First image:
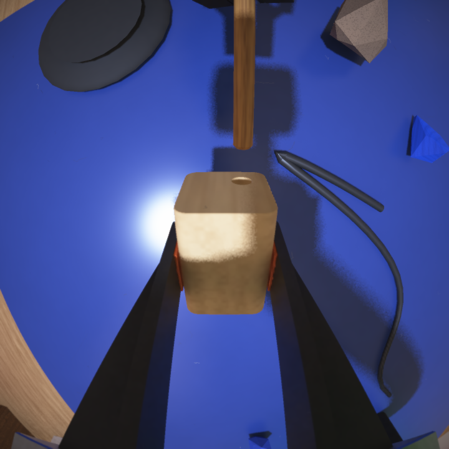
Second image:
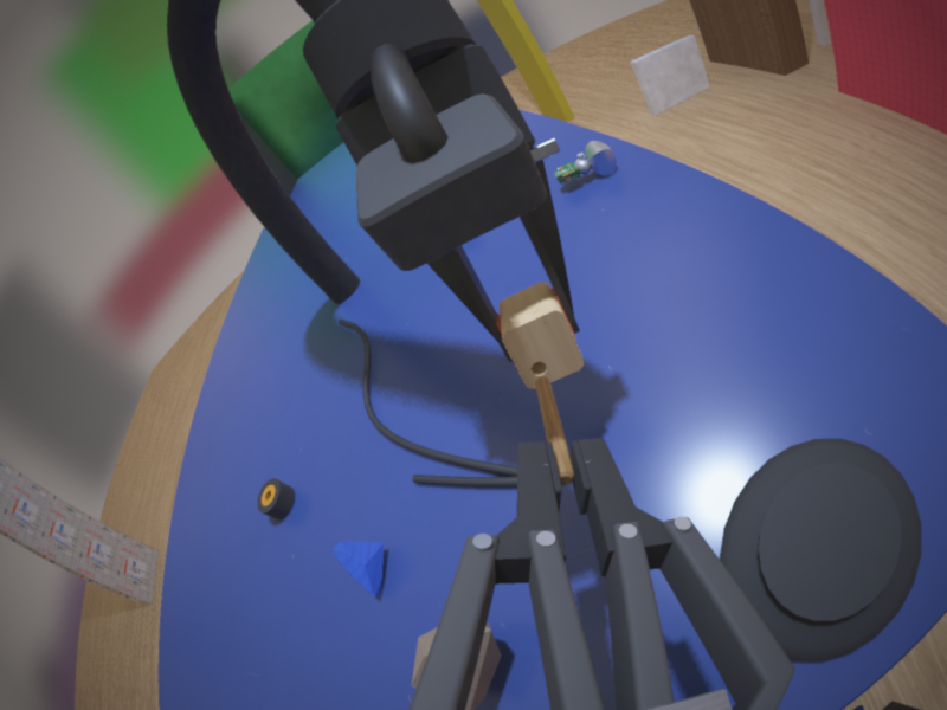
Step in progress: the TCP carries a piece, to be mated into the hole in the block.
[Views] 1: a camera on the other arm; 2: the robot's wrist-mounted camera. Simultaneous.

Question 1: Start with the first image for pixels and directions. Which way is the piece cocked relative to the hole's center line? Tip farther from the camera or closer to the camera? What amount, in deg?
0°
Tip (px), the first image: [242, 148]
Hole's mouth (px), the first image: [241, 180]
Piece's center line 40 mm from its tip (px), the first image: [244, 26]
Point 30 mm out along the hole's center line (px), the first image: [243, 92]
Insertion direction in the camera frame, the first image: [0.00, 0.85, 0.53]
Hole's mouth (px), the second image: [539, 368]
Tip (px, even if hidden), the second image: [542, 381]
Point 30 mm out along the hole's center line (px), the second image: [548, 405]
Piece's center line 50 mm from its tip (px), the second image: [560, 458]
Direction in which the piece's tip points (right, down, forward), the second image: [0.02, -0.45, 0.89]
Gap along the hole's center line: 0.0116 m
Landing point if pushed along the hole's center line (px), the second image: [539, 368]
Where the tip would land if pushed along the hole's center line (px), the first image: [241, 180]
